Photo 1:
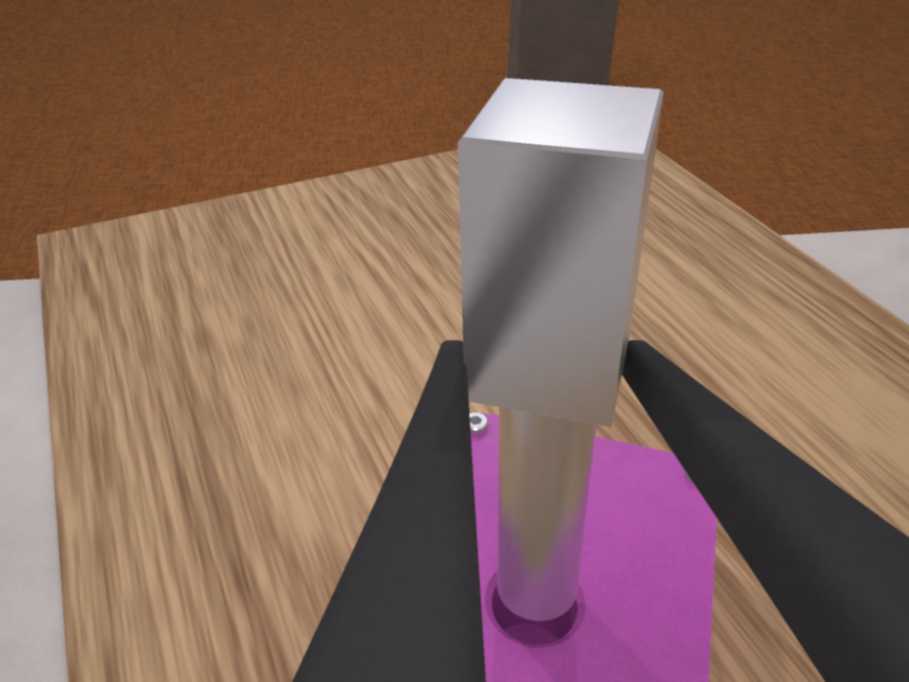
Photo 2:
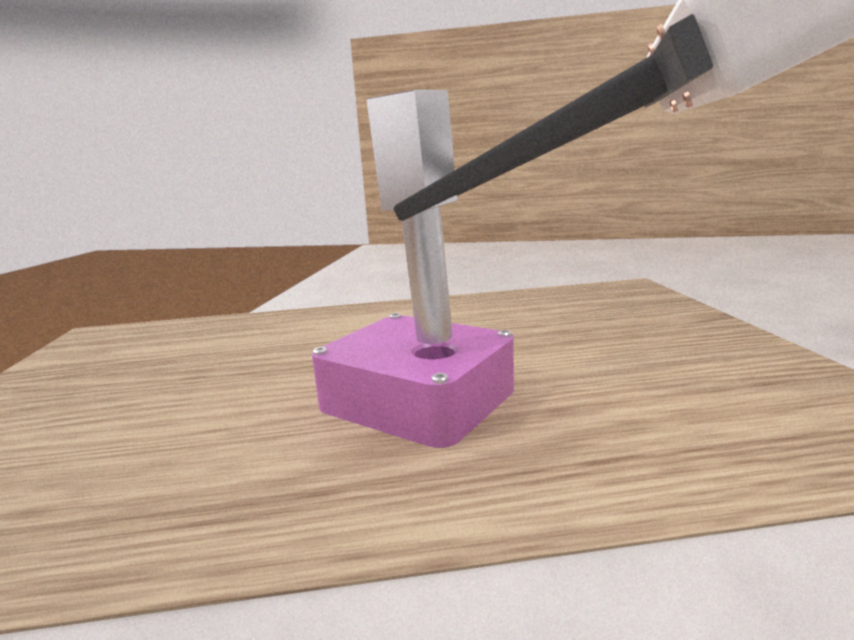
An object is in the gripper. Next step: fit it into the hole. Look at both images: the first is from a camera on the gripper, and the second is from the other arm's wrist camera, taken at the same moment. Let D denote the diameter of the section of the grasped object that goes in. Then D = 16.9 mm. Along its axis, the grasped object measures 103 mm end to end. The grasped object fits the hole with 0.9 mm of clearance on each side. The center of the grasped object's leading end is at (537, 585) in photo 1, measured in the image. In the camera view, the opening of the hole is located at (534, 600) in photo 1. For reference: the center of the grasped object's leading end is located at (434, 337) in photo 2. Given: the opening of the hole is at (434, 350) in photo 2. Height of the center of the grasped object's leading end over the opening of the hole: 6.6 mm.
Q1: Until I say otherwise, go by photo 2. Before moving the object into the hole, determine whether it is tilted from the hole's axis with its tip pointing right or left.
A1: right
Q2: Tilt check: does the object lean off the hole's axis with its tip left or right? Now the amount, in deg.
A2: right, 3 degrees
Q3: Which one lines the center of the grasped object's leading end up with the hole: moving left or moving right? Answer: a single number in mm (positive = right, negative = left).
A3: -0.4
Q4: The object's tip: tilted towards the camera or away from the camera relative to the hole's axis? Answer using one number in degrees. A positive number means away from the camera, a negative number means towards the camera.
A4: 1
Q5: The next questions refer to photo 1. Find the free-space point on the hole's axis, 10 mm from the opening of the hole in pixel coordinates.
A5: (538, 574)
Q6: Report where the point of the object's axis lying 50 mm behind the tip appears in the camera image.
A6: (548, 410)
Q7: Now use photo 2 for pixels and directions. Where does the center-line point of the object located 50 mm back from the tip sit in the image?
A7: (422, 227)
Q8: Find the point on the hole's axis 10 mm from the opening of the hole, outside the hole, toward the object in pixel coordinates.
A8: (433, 329)
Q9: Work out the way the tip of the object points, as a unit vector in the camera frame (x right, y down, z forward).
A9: [0.11, 0.94, 0.32]
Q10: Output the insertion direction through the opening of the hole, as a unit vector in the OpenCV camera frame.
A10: [0.06, 0.95, 0.31]
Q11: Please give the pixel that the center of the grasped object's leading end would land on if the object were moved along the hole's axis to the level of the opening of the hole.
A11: (435, 350)
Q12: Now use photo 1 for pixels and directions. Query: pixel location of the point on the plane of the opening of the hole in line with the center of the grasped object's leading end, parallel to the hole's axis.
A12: (534, 602)
